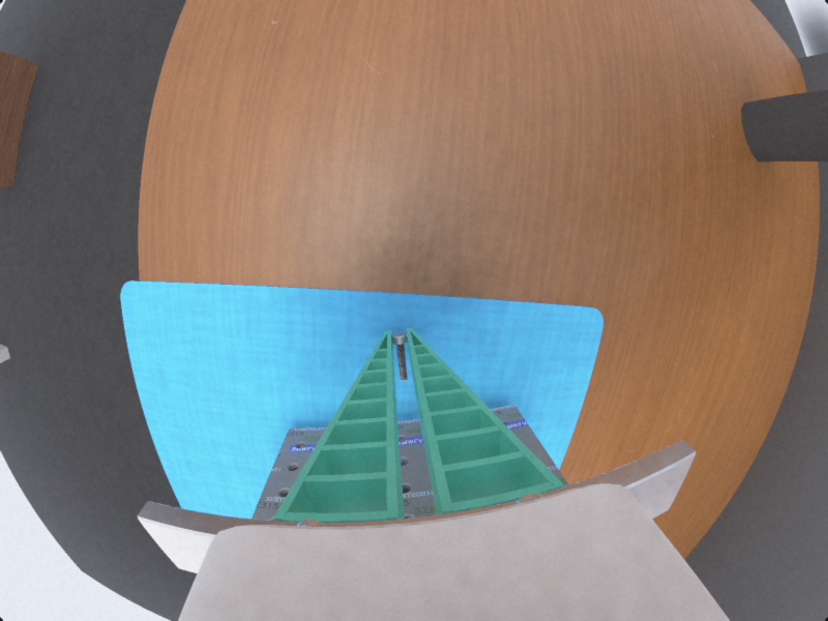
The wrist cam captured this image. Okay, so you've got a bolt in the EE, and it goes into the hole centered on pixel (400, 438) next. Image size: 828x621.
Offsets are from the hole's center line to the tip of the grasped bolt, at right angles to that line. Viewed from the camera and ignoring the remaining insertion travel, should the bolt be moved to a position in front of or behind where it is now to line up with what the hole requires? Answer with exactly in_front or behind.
in_front
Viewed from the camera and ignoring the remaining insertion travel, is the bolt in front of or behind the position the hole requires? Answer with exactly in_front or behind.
behind
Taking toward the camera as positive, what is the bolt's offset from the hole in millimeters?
-8.0 mm
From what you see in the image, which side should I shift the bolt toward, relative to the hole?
The left
